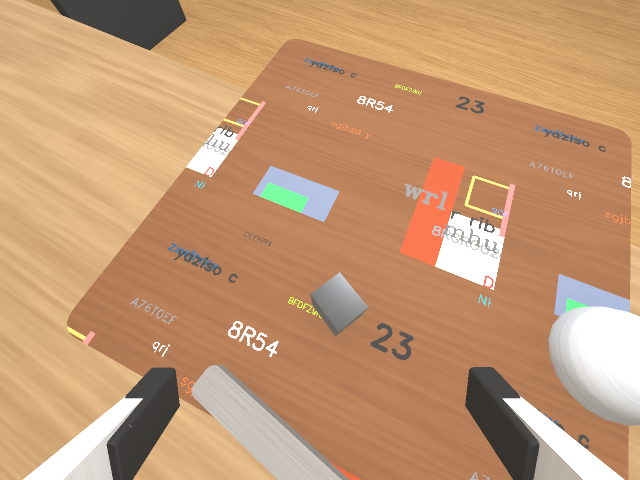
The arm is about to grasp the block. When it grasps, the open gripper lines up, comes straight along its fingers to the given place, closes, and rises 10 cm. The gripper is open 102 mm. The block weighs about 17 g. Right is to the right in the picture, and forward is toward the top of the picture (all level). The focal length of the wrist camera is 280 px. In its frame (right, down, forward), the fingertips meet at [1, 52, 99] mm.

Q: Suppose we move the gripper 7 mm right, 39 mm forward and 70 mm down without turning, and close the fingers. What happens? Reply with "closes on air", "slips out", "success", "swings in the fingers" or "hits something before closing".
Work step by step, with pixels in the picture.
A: Open fingertips: [253, 309] and [413, 309]
Their height above the table: 12 mm
Way in: clear.
The fingers overlap it by 26 mm from their tips.
Width at the pads: 32 mm
Once gripped, the pads press on it about 5° from head-on.
Weight: about 17 g
Center of mass: [337, 306]
The pads can hold that.
Answer: success

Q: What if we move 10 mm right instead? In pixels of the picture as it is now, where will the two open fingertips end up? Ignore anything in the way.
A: [206, 387] and [494, 387]

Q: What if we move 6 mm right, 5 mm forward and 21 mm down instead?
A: [216, 371] and [453, 371]

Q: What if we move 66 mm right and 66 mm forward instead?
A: [354, 220] and [582, 220]

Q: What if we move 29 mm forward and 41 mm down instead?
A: [226, 320] and [418, 320]

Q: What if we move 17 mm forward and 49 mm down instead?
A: [227, 344] and [416, 343]

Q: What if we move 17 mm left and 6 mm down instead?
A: [140, 385] and [411, 385]

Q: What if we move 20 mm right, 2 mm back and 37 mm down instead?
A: [256, 386] and [472, 386]

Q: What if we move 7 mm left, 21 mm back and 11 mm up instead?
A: [120, 471] and [473, 472]
